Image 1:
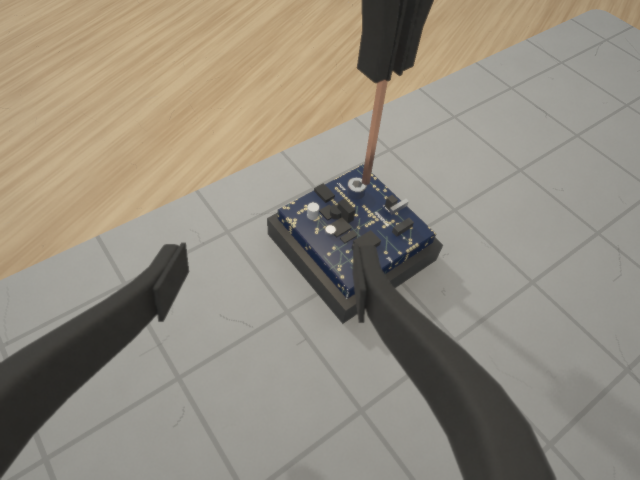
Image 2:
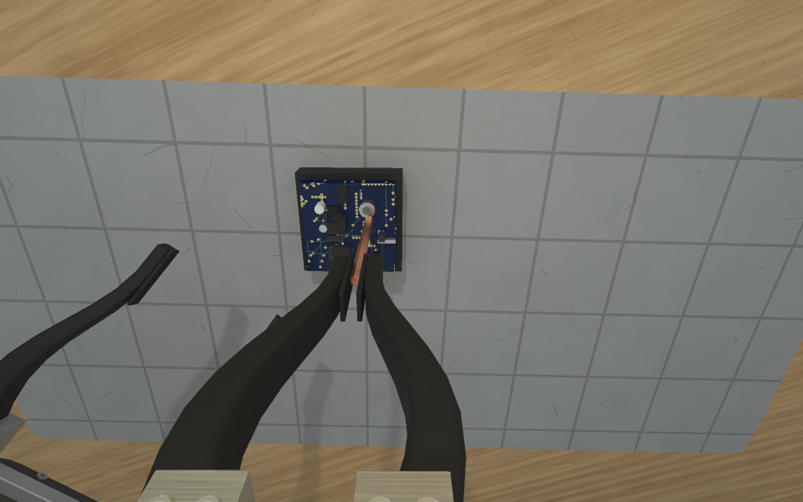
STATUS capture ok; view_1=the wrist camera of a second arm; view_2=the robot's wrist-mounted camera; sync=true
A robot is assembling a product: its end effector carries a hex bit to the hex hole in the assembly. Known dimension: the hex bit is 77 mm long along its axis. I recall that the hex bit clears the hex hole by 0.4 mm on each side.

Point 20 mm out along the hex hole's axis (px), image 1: [362, 155]

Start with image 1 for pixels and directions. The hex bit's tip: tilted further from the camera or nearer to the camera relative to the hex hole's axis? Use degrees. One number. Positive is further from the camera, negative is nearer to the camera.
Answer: -1
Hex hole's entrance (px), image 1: [357, 184]
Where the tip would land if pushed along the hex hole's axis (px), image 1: [364, 187]
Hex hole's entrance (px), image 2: [366, 210]

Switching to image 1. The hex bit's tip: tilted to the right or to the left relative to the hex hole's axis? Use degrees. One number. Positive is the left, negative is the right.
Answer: -1

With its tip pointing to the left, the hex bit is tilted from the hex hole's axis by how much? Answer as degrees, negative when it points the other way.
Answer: -1

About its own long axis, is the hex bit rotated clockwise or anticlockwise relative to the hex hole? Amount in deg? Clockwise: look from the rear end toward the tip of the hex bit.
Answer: Hard to tell from this view: somewhere between 12° clockwise and 18° anticlockwise. I'd look again from closer, or from another side.
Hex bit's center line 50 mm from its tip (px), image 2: [361, 254]
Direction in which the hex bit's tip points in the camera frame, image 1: [-0.04, 0.60, 0.80]
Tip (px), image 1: [365, 182]
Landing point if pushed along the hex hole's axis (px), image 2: [369, 217]
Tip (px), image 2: [369, 219]
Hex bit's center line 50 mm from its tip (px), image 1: [379, 97]
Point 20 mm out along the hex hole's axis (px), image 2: [363, 223]
